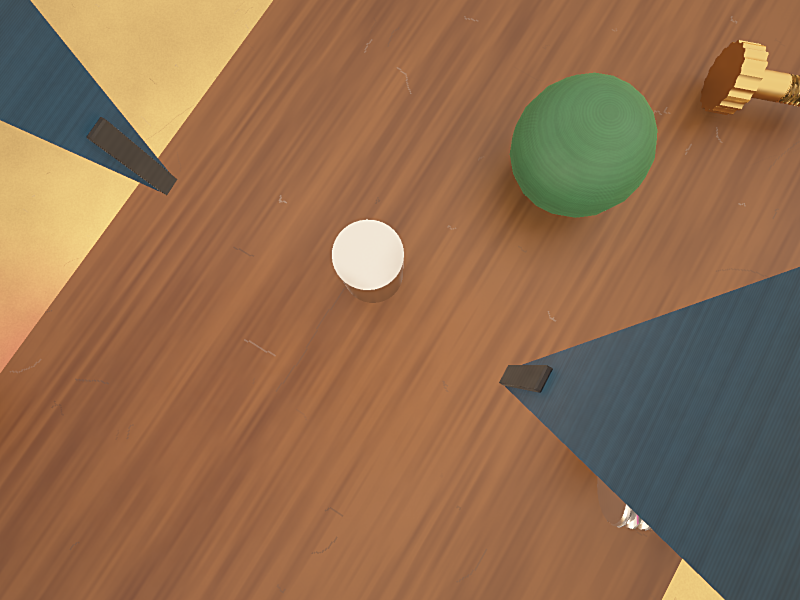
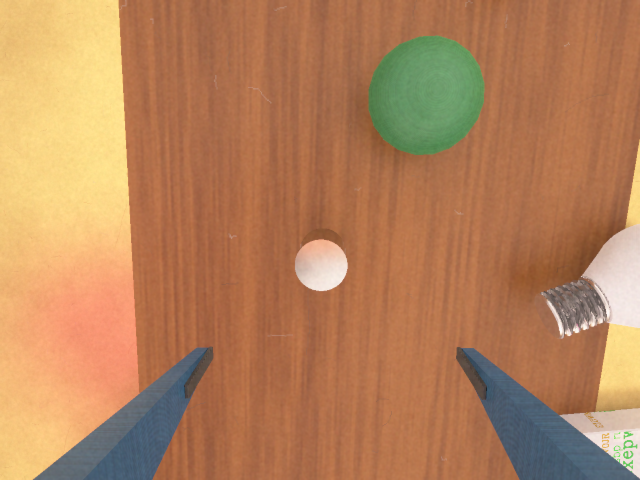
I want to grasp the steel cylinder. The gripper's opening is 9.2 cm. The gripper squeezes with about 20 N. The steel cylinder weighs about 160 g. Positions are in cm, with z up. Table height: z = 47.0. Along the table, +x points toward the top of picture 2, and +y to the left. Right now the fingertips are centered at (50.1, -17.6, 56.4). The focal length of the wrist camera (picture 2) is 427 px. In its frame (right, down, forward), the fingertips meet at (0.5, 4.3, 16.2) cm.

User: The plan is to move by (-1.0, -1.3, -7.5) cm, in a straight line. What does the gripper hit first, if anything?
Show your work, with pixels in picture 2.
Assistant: Path of the gripper's tip: (333, 352) to (356, 309)
Height above the table: 9.4 cm to 1.9 cm
Nothing is in the way.
Answer: Nothing

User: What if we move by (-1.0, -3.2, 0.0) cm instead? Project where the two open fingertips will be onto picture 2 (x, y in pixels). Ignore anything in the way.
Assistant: (296, 377) and (538, 378)

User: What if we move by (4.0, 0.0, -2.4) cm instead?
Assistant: (224, 236) and (445, 235)

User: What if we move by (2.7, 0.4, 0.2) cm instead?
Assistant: (197, 285) and (449, 284)

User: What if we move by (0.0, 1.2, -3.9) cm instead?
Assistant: (210, 315) and (406, 315)

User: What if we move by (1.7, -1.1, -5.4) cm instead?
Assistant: (264, 272) and (450, 271)

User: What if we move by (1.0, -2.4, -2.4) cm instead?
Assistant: (282, 306) and (497, 306)

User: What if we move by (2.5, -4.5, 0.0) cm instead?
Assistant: (332, 291) and (585, 291)

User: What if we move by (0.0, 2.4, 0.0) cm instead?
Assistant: (151, 351) and (392, 351)
